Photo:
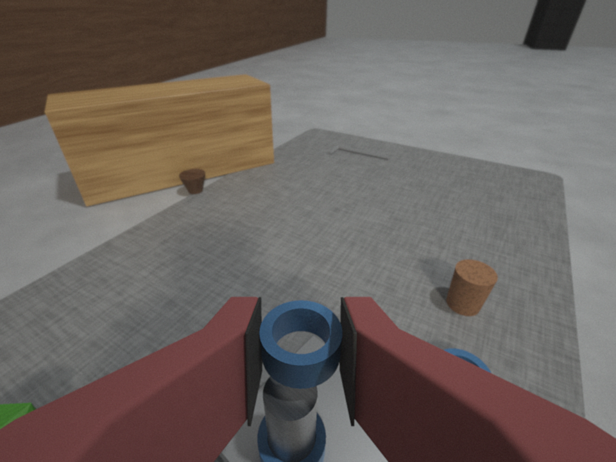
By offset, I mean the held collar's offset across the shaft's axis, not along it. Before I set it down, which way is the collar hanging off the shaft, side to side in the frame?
Right
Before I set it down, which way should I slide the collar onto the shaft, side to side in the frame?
Left
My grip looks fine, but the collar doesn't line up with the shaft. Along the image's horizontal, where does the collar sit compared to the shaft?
To the right of it.
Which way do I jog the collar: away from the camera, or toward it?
toward
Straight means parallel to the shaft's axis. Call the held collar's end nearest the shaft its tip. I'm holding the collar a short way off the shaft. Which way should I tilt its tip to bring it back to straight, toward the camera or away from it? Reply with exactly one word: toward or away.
away
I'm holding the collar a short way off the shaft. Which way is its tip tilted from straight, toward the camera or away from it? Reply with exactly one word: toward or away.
toward
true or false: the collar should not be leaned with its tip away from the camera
false
